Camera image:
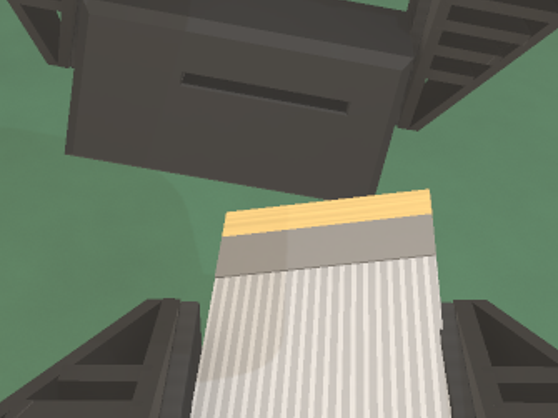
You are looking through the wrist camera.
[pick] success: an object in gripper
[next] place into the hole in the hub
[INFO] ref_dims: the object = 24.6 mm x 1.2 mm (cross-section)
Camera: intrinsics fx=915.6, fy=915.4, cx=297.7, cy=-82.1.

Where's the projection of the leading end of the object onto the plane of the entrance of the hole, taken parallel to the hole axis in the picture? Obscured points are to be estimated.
x=327, y=69
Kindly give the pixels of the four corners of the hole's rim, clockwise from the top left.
x=183, y=73, x=348, y=103, x=345, y=113, x=181, y=84
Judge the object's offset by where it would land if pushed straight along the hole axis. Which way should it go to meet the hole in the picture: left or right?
Left
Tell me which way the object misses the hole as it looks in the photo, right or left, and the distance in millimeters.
Right, 9.1 millimeters
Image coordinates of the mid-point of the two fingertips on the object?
x=316, y=328
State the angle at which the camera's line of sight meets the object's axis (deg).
43
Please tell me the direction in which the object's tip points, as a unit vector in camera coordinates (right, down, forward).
[0.06, -0.43, 0.90]
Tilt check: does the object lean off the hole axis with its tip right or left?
Right
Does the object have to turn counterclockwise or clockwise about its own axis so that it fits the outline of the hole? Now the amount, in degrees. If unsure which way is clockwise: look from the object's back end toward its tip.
22° clockwise
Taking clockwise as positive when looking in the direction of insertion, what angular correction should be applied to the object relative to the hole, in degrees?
22°
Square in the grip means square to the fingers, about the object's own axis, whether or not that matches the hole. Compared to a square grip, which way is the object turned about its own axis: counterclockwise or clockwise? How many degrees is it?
11° counterclockwise
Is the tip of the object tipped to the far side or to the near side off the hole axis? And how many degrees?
3° to the near side
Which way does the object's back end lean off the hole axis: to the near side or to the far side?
Far side
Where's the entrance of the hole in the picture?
x=265, y=93
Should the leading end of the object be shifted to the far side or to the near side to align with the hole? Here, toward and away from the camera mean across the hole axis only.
Far side
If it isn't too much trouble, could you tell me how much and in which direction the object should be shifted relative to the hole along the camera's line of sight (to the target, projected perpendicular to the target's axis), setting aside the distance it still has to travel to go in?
4.8 mm away from the camera
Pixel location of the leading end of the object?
x=327, y=204
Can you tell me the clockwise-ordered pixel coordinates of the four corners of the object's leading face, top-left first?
x=226, y=212, x=429, y=189, x=430, y=196, x=228, y=219
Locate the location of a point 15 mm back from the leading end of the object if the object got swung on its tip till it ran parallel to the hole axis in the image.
x=327, y=301
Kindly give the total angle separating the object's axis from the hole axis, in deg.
3
